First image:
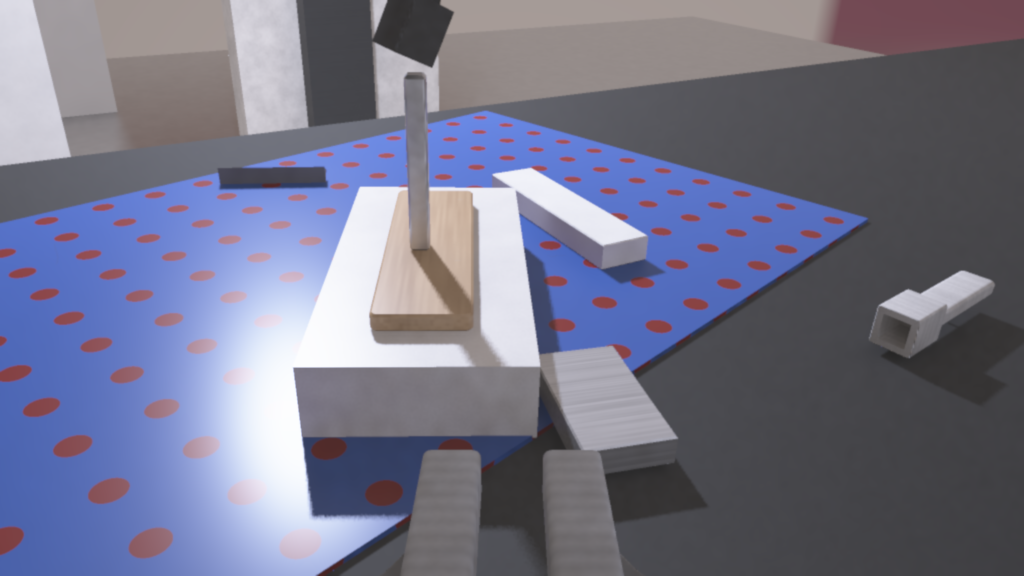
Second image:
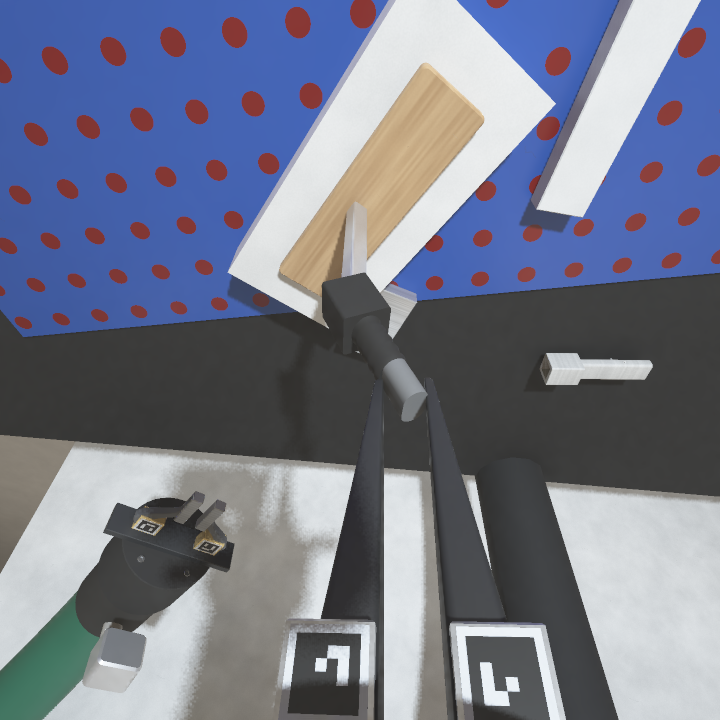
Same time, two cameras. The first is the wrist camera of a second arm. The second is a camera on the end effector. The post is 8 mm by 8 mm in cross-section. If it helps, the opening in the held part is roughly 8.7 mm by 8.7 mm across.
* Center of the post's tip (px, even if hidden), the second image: (353, 291)

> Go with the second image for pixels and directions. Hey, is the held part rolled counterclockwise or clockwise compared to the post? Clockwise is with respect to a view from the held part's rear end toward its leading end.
Counterclockwise

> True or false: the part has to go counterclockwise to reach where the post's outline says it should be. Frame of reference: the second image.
False.

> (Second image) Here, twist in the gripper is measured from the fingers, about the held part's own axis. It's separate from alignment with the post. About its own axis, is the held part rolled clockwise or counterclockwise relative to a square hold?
Clockwise

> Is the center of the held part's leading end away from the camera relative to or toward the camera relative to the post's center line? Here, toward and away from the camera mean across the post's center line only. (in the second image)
Toward

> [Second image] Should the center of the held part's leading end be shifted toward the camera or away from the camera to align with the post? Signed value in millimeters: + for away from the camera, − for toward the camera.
2.5
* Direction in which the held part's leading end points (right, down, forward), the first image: [-0.40, 0.89, 0.24]
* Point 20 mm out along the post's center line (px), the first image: (413, 15)
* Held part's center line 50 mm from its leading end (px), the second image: (405, 392)

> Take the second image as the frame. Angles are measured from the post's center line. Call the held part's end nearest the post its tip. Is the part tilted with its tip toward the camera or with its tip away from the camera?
It's tilted 3° with its tip toward the camera.

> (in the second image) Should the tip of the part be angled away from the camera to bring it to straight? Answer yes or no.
yes
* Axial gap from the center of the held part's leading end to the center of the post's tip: 6.5 mm
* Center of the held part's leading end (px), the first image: (402, 54)

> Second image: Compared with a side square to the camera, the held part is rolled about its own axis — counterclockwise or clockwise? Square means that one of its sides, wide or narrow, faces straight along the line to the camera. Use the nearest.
Clockwise
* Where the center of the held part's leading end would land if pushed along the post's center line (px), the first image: (402, 73)
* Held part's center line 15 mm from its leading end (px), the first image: (417, 14)
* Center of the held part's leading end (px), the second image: (343, 295)
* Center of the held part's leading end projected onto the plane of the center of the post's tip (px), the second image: (344, 285)
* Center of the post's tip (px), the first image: (415, 73)

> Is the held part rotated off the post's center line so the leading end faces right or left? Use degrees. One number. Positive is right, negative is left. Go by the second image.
-25

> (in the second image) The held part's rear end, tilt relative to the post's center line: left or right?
Right
